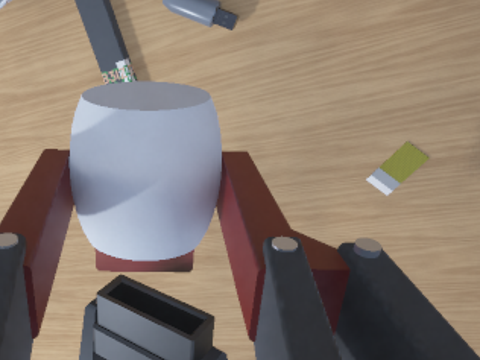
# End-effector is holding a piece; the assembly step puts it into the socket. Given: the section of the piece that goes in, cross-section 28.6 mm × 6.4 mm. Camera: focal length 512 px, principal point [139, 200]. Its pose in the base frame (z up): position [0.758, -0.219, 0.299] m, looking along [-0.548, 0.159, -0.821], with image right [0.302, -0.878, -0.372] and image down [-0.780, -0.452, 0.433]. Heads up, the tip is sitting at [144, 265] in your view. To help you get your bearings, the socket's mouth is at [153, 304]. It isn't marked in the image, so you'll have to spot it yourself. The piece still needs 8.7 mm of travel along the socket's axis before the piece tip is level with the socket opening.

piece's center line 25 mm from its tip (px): [145, 192]
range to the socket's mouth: 15.5 cm
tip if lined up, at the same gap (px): [154, 281]
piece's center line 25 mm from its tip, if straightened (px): [145, 192]
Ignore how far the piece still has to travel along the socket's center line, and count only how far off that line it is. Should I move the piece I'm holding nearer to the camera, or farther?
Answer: I should move it nearer.
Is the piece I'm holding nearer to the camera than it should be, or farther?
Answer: It's farther than it should be.
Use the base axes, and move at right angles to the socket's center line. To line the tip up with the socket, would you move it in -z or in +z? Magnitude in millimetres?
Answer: +z, 6 mm
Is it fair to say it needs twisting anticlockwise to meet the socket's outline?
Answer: No
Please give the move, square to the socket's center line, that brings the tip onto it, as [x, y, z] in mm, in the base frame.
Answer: [1.7, -5.1, 5.9]
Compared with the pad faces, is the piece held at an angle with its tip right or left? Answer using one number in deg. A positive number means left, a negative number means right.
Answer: -0.1
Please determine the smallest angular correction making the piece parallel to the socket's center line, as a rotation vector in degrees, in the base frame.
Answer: [0, 0, 0]
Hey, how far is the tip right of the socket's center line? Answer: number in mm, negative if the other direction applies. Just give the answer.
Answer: -3
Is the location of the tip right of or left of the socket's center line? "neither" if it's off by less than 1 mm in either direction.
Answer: left
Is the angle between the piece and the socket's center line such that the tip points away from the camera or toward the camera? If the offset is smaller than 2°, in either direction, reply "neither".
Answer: neither
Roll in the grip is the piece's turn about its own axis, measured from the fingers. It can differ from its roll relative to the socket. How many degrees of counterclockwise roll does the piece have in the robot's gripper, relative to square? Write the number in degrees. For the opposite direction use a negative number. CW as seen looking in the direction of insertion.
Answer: 0.0
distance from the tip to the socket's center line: 8 mm
